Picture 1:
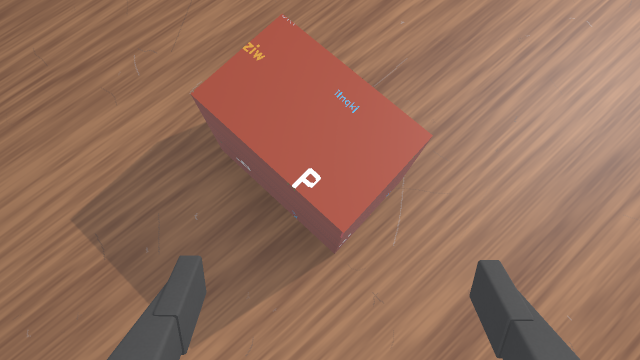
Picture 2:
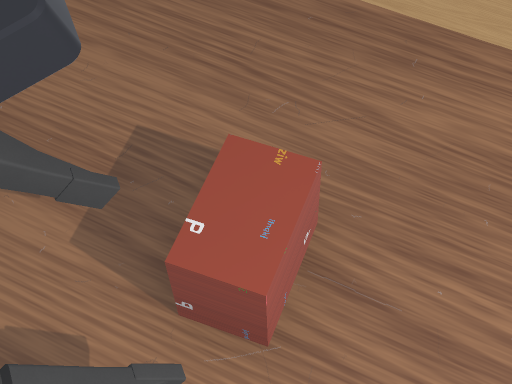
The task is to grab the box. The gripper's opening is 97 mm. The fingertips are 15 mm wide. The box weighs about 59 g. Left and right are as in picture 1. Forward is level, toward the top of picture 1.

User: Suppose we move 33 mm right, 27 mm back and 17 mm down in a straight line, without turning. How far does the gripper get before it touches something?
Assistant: All the way
